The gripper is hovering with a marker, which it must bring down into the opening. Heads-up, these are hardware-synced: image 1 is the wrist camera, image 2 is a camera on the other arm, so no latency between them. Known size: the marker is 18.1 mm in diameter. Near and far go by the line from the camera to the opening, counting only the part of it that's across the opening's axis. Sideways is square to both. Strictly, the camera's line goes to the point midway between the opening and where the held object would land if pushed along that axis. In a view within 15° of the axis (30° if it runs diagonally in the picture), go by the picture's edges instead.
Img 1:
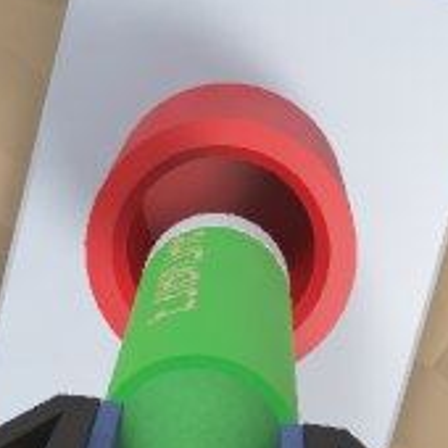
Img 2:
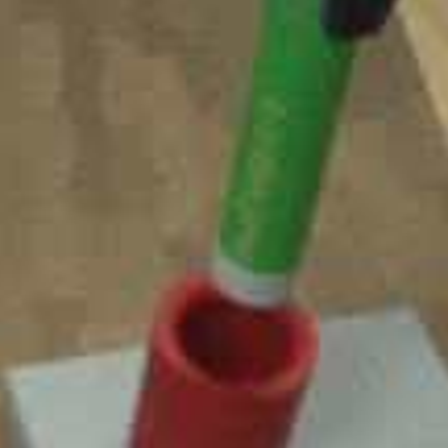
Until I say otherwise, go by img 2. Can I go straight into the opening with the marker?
Yes. It's lined up and straight, so guide it straight in.
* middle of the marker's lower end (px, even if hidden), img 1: (216, 283)
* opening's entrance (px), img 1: (220, 252)
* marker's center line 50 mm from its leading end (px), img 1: (203, 398)
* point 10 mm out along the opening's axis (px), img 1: (218, 269)
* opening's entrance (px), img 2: (236, 332)
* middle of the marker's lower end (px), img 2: (252, 277)
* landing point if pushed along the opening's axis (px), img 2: (238, 332)
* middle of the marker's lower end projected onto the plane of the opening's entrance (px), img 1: (219, 255)
